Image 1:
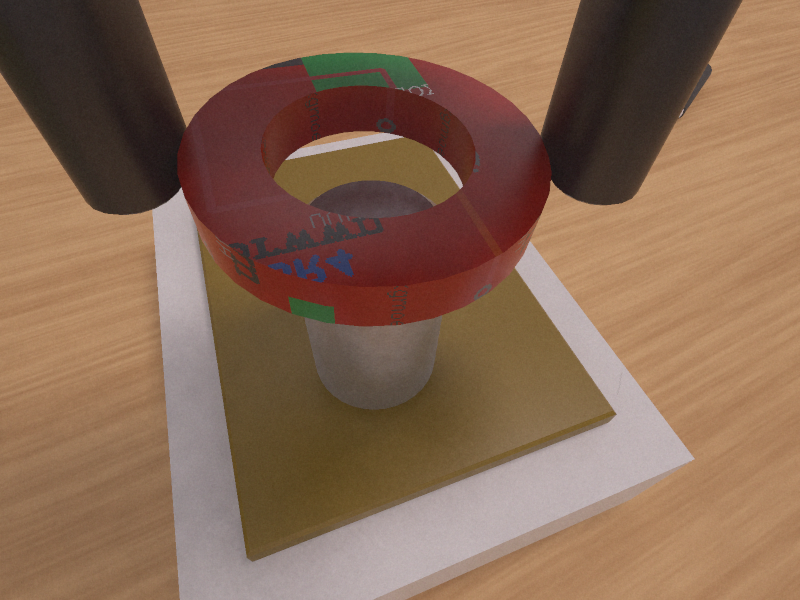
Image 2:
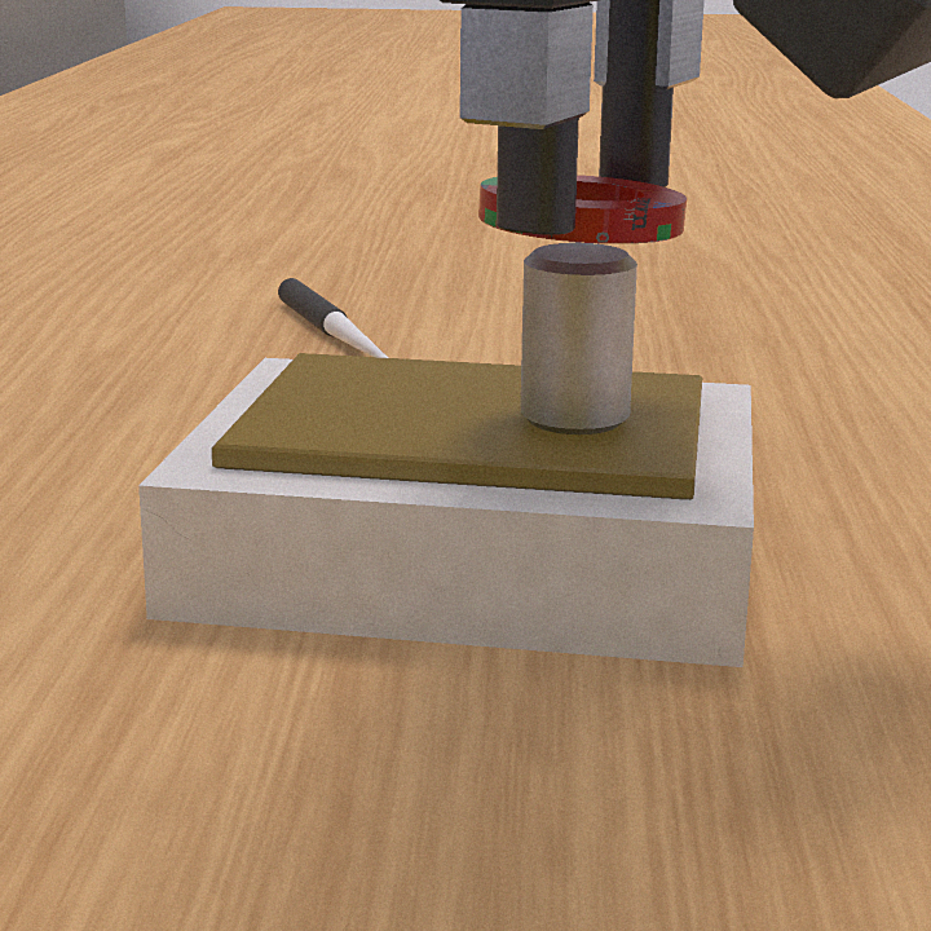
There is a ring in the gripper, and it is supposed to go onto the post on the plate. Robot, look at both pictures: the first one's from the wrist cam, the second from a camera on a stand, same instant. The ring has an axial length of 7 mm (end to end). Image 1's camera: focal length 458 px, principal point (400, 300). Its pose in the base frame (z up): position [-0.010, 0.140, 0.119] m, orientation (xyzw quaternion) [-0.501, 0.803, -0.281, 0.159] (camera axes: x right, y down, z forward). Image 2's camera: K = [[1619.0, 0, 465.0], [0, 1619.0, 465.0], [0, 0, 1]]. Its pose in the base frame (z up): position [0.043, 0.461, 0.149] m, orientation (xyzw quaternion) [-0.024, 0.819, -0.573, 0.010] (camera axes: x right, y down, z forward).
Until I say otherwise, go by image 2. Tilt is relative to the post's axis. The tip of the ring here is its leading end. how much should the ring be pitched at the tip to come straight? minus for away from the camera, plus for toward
-2°

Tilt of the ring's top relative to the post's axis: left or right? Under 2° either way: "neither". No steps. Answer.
right

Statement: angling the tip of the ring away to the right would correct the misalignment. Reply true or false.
true
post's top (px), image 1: (371, 225)
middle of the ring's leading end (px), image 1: (369, 188)
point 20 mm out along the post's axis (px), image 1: (366, 87)
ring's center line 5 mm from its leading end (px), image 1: (369, 157)
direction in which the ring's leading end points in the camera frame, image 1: [-0.07, 0.58, 0.81]
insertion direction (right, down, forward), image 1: [-0.03, 0.61, 0.79]
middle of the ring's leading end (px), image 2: (580, 223)
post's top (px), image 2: (580, 252)
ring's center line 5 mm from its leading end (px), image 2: (582, 200)
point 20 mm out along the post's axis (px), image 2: (584, 158)
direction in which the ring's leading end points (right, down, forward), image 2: [-0.06, 0.95, 0.32]
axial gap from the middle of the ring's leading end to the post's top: 6.2 mm
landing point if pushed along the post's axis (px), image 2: (579, 252)
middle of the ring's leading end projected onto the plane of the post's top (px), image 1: (370, 223)
